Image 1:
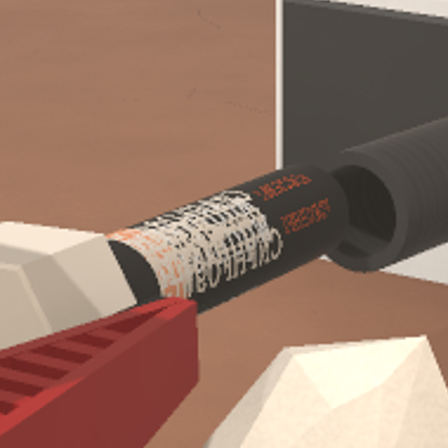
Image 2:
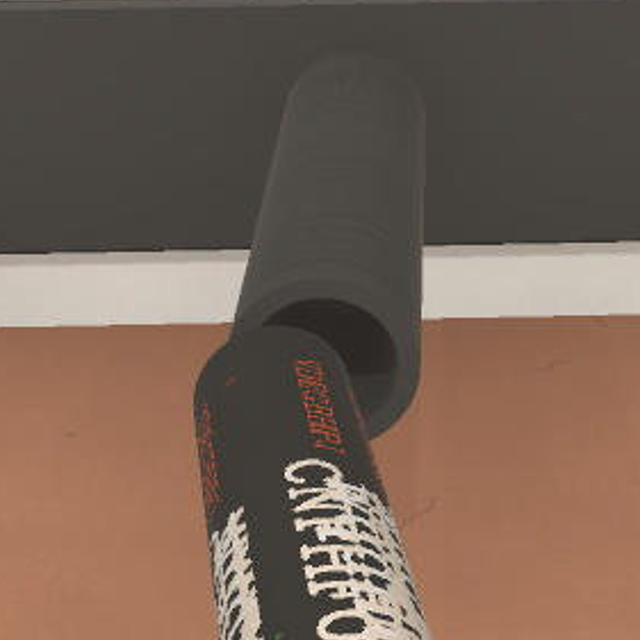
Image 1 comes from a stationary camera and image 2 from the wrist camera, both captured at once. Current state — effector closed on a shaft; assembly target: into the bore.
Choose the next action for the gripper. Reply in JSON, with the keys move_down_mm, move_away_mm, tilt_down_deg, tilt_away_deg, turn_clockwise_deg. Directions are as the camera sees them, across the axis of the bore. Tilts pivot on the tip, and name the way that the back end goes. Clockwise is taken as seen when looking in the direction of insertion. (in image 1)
{"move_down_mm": 2.7, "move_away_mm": -3.2, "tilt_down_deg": -2, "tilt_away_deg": 12, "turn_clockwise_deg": 0}
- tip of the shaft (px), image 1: (304, 211)
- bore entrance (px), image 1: (355, 212)
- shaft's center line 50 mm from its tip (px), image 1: (143, 280)
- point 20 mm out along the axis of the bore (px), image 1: (274, 241)
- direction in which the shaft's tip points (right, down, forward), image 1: [0.29, -0.20, 0.94]
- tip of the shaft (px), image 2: (272, 398)
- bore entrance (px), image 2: (322, 366)
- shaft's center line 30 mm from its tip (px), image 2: (314, 594)
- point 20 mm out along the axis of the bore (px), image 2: (306, 492)
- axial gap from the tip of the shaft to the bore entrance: 7.2 mm
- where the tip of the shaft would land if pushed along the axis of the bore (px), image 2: (279, 357)
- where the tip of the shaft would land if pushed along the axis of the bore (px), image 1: (333, 201)
